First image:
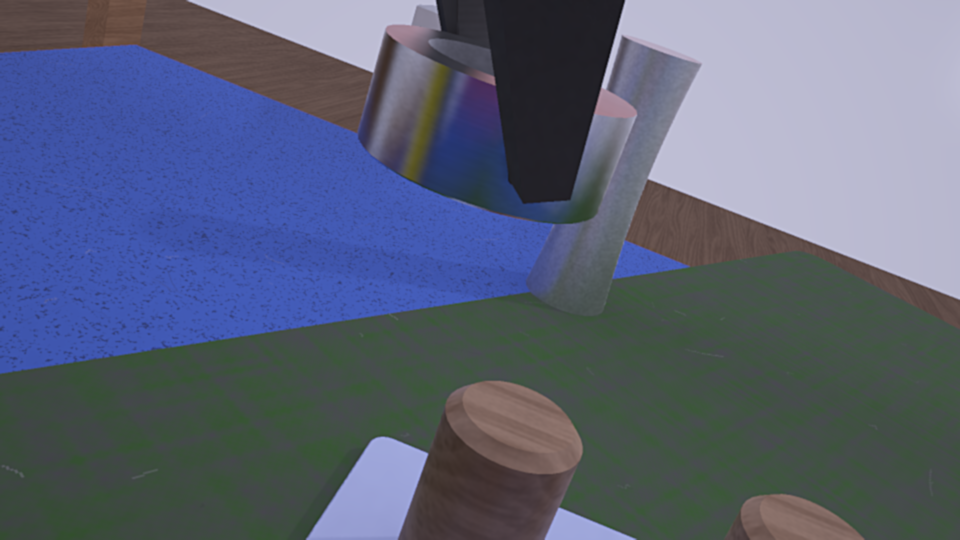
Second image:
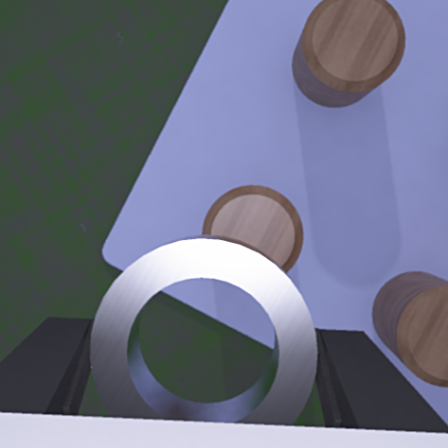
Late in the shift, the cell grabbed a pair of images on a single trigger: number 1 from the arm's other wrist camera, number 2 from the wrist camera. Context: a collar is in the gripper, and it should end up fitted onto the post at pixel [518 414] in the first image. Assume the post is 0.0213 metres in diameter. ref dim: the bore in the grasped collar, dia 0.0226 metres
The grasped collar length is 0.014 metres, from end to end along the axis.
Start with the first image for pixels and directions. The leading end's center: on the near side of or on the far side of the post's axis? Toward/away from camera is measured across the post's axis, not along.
far side
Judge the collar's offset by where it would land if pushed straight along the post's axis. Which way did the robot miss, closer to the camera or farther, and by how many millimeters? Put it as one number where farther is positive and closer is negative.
+1.6 mm
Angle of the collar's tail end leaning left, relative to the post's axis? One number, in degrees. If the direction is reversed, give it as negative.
0.0
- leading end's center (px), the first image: x=479, y=169
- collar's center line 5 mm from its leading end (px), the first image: x=491, y=134
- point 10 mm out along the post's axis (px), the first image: x=541, y=357
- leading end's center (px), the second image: x=206, y=335
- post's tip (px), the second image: x=252, y=236
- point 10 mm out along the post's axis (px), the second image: x=253, y=238
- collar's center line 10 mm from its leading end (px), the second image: x=203, y=347
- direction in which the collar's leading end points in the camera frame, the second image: [0.05, -0.02, 1.00]
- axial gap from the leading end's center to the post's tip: 32.3 mm
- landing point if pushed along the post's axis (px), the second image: x=212, y=307
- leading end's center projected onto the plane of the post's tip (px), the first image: x=412, y=369
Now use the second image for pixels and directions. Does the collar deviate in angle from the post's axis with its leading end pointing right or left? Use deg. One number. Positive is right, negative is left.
0.0
